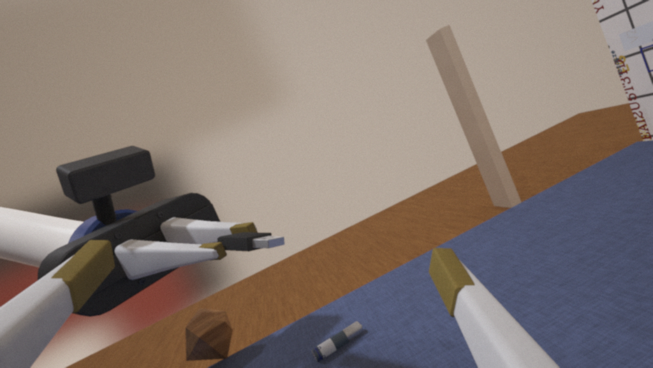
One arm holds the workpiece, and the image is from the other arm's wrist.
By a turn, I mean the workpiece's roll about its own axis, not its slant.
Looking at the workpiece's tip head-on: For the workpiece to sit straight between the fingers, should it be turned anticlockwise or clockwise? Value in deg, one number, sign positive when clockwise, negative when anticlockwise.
-20.0

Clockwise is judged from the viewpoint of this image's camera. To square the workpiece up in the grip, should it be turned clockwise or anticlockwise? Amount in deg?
Anticlockwise, 20.0 deg

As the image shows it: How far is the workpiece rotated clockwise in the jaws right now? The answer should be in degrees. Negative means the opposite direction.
20.0
